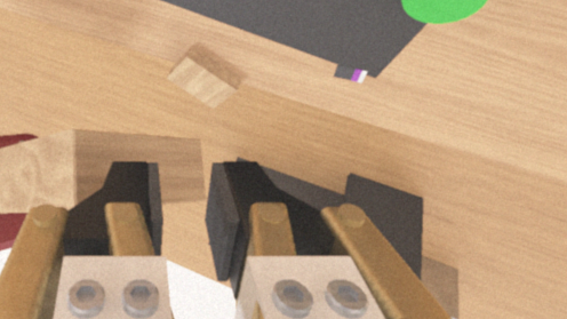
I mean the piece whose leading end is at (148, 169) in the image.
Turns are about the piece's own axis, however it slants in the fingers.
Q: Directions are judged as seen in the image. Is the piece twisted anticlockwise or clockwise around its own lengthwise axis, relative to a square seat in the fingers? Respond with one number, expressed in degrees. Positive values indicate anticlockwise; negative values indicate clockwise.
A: -8.1

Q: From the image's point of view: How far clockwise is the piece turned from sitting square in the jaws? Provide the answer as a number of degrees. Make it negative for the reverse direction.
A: 8.1

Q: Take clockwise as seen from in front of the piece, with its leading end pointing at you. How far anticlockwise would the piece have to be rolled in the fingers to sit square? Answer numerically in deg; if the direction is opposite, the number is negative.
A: 8.1

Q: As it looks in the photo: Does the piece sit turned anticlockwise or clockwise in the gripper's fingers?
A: clockwise
